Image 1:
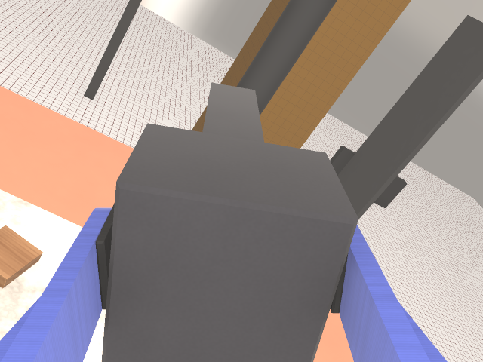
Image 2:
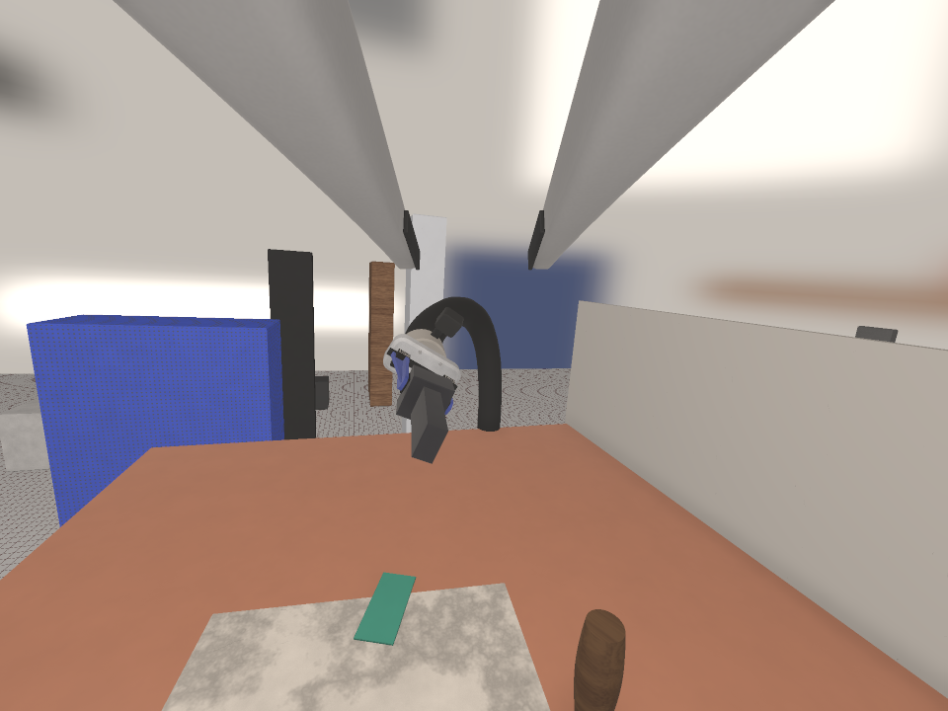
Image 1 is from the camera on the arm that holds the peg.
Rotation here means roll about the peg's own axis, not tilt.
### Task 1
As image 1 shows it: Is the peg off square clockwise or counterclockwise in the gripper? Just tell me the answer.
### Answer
Clockwise
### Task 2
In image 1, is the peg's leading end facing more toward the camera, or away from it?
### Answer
Away
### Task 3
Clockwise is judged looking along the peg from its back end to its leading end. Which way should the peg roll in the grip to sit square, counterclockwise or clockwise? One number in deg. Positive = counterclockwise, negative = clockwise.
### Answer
+8
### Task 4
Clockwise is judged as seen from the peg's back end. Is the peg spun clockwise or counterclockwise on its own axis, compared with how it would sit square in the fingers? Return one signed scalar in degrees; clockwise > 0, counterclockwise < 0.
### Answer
+8
